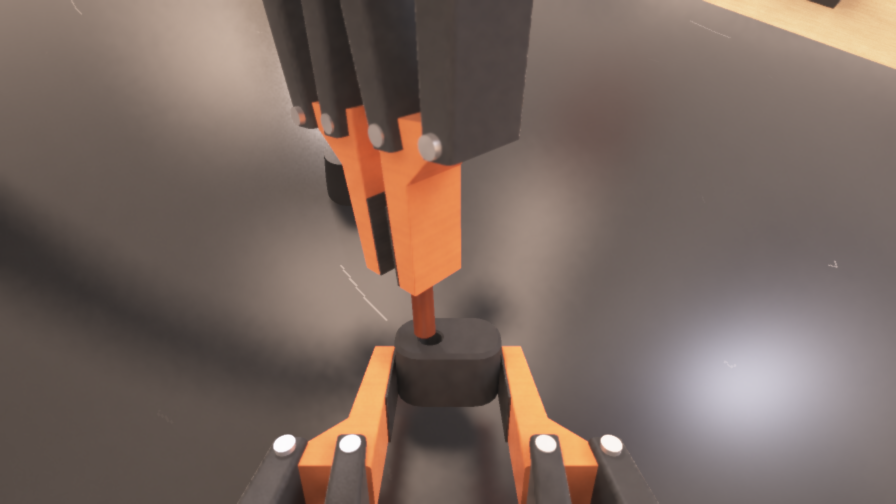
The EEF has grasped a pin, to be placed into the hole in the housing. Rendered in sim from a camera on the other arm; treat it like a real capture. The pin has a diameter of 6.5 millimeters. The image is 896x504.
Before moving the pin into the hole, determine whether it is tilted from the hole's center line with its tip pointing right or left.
right

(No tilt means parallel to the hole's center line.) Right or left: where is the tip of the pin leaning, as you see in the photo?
right

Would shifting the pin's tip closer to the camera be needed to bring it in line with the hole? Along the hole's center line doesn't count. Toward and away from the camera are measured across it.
no

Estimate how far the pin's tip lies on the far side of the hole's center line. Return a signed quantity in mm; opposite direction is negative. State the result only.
-2

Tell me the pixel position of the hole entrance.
(430, 337)

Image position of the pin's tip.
(425, 333)

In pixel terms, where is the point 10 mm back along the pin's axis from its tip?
(422, 304)

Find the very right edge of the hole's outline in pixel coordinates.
(442, 336)

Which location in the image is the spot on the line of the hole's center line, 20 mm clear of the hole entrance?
(429, 280)

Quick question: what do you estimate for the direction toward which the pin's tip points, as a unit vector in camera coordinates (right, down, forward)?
[0.04, 0.92, 0.38]

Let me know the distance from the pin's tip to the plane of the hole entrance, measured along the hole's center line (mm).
2 mm

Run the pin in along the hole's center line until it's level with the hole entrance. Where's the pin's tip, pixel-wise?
(425, 340)

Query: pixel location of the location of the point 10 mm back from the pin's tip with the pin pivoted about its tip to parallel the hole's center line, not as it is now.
(424, 305)

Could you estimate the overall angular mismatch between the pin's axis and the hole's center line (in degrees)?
3.2°
